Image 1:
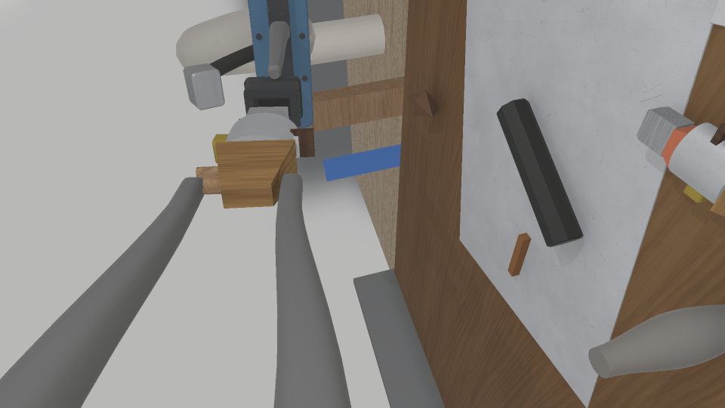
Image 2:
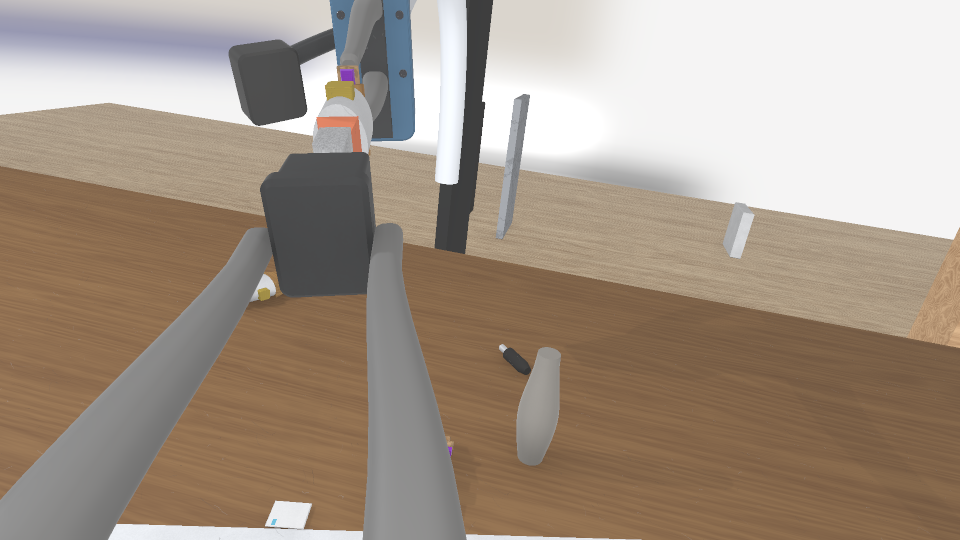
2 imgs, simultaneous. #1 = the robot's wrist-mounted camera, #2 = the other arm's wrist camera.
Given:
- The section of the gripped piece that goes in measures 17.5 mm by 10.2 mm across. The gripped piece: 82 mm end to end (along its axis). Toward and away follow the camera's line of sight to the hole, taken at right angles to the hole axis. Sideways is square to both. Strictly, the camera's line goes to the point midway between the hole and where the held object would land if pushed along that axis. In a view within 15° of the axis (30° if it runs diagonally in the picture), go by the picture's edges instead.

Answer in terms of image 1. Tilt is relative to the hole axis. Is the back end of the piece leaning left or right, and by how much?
Left, 2°

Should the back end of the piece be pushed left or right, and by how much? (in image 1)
Right, 2°

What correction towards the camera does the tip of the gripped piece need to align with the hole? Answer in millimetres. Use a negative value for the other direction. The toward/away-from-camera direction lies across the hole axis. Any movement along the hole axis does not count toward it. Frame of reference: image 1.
-4.3

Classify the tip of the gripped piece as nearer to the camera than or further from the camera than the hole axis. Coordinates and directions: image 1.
nearer
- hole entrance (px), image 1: x=272, y=109
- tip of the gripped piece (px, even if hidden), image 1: x=270, y=115
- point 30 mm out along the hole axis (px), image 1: x=270, y=127
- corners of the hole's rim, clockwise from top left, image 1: x=254, y=99, x=288, y=98, x=290, y=117, x=257, y=119
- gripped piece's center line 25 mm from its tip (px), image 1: x=265, y=133
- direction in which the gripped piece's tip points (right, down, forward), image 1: [-0.10, -0.49, 0.87]
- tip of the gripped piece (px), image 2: x=331, y=172
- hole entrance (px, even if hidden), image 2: x=334, y=203
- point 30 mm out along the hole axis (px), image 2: x=346, y=166
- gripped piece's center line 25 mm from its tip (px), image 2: x=340, y=145
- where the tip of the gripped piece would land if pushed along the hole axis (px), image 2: x=318, y=205
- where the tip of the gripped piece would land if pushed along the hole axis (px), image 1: x=272, y=101

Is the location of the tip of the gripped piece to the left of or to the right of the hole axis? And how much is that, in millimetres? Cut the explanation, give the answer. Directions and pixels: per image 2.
3.7 mm left

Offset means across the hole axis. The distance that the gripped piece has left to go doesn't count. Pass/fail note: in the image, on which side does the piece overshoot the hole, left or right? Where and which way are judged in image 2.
Left
